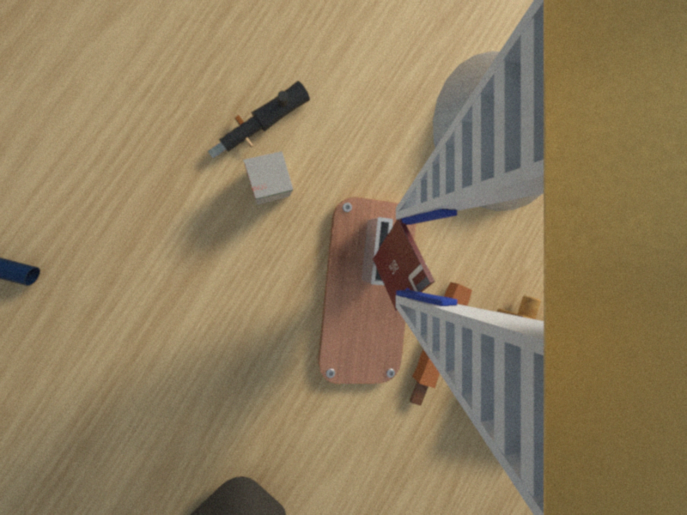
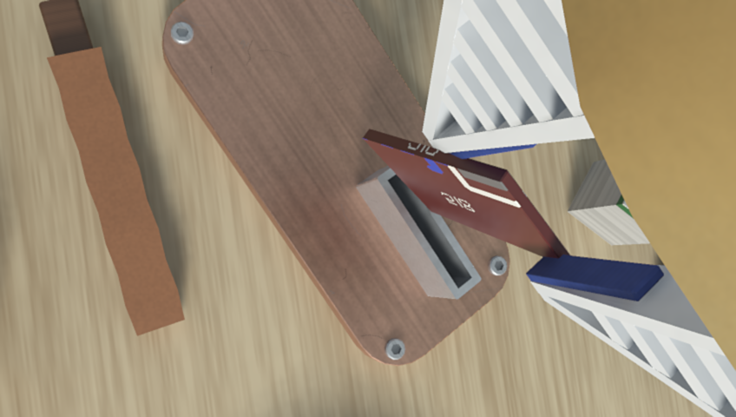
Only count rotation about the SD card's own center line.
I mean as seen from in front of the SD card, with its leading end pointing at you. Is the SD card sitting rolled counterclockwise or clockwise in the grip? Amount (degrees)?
clockwise, 16.1°

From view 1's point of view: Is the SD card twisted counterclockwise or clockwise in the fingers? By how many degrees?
counterclockwise, 16.1°

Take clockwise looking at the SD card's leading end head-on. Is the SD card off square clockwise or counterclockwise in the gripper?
clockwise
